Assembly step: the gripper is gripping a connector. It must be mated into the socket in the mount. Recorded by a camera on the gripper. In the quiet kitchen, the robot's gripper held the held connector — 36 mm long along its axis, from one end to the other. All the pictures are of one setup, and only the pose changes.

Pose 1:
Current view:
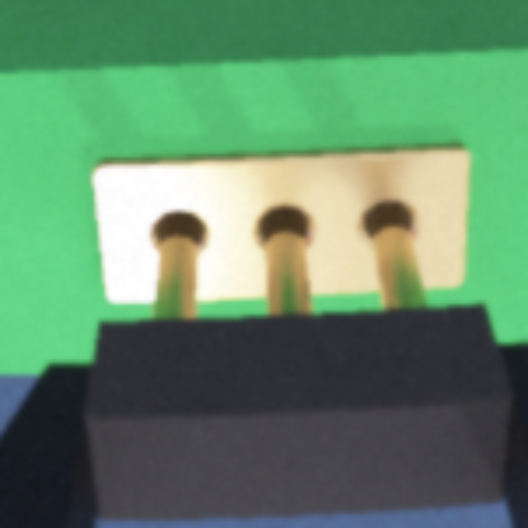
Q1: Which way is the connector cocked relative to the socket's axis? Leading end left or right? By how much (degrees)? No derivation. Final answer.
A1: 0 degrees

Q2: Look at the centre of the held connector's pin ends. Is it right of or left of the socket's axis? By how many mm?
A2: 0 mm

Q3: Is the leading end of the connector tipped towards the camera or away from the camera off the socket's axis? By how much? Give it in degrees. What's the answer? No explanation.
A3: 0 degrees

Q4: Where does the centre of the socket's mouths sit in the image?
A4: [284, 231]

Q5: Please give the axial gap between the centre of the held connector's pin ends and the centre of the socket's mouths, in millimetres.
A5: 4 mm

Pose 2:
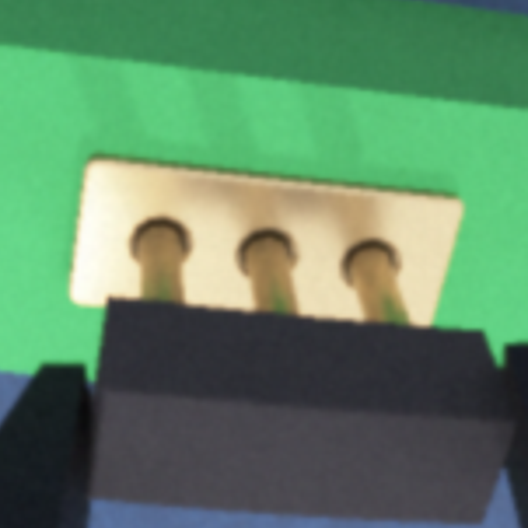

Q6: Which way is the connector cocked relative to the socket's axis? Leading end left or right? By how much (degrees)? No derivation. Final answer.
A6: 0 degrees

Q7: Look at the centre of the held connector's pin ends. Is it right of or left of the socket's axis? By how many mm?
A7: 0 mm

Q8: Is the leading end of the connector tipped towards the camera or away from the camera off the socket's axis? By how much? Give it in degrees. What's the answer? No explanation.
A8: 0 degrees

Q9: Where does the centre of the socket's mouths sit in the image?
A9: [267, 255]

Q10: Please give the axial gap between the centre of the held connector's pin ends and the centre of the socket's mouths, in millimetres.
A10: 0 mm

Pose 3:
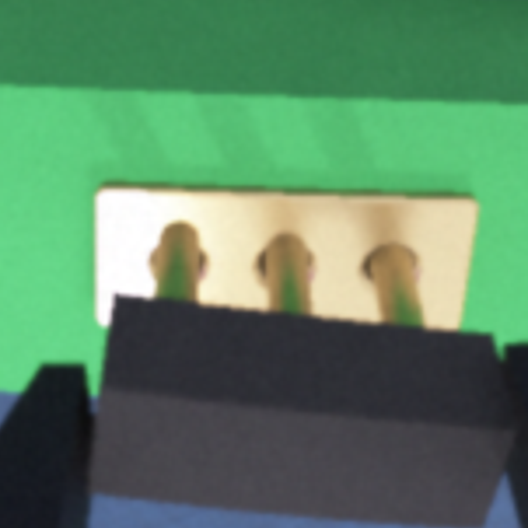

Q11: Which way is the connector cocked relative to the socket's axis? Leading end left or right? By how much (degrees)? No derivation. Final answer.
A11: 0 degrees

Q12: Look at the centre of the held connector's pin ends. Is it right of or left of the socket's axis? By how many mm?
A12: 0 mm

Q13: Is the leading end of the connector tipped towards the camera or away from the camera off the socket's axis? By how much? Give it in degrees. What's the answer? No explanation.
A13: 0 degrees

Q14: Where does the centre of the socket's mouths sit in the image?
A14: [284, 268]

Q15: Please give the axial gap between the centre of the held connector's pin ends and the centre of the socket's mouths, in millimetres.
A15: 0 mm

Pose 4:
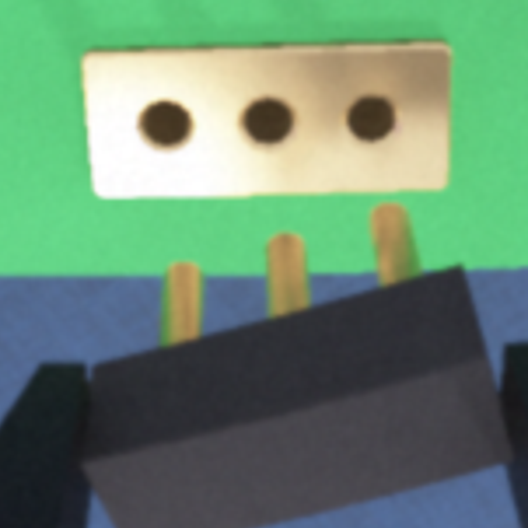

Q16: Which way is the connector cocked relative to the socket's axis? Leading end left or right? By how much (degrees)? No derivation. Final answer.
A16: left, 3 degrees

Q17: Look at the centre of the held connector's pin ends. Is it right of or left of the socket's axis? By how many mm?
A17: right, 3 mm

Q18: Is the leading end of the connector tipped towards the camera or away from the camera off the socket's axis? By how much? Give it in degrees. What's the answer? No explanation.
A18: towards, 3 degrees

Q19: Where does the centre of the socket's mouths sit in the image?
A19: [268, 124]

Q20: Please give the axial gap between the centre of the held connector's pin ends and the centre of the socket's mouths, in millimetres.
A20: 11 mm

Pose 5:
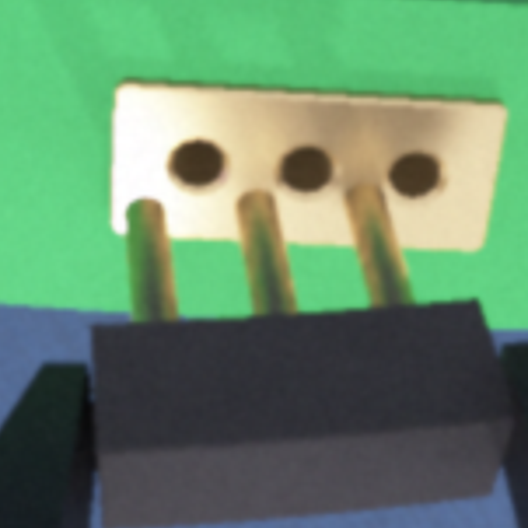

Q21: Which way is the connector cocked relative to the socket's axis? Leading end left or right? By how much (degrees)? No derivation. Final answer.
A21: left, 5 degrees

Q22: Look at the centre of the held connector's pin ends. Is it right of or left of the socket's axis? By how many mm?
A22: left, 6 mm

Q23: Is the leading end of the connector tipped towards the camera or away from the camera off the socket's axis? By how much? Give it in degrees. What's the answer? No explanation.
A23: towards, 14 degrees

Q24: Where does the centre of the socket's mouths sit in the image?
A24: [307, 173]

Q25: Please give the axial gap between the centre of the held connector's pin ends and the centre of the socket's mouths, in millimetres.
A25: 2 mm

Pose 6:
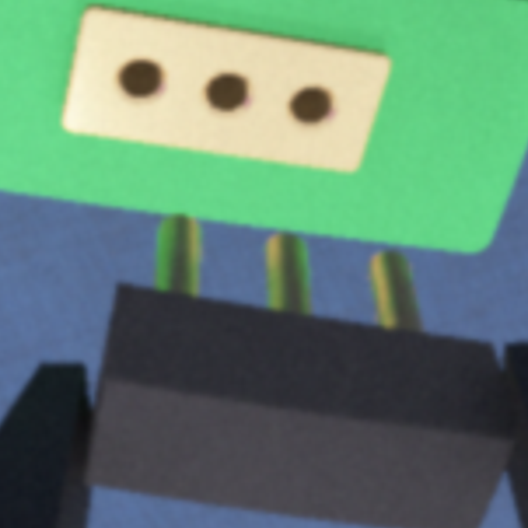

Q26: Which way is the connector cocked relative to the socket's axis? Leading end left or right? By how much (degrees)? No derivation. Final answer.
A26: right, 6 degrees

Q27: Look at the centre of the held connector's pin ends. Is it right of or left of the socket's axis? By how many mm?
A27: right, 2 mm

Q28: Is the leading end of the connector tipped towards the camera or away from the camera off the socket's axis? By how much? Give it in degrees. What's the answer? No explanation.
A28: away, 4 degrees

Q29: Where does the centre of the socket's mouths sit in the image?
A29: [227, 95]

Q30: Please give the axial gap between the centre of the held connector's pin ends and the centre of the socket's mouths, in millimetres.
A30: 36 mm

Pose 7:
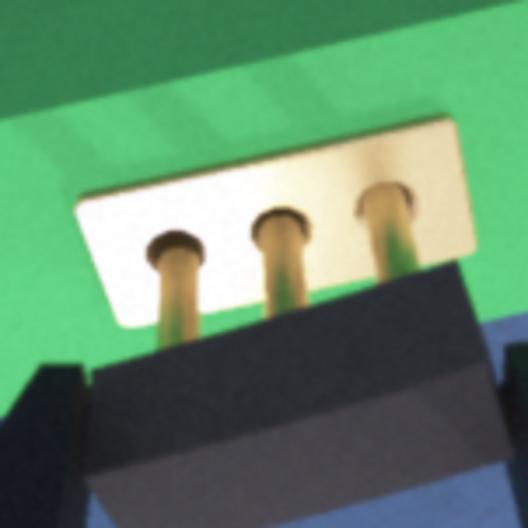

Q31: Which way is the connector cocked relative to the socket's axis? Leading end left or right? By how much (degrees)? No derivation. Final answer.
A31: 0 degrees

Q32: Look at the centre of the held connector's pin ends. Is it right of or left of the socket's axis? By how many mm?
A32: 0 mm

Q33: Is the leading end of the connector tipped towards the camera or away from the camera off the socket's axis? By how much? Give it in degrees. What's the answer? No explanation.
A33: 0 degrees

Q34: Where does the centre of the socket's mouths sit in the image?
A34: [280, 231]

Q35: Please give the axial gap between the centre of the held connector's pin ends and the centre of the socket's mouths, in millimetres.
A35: 0 mm

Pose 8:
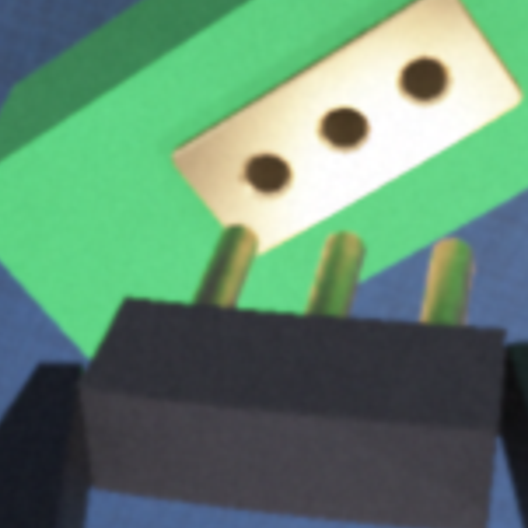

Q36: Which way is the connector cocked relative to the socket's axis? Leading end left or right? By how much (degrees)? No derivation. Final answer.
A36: right, 8 degrees

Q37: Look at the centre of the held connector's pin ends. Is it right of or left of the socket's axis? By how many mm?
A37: 0 mm

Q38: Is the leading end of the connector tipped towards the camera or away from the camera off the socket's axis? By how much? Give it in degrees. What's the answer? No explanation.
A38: 0 degrees

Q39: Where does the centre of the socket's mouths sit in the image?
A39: [344, 130]

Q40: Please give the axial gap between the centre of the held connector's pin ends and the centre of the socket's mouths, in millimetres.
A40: 23 mm
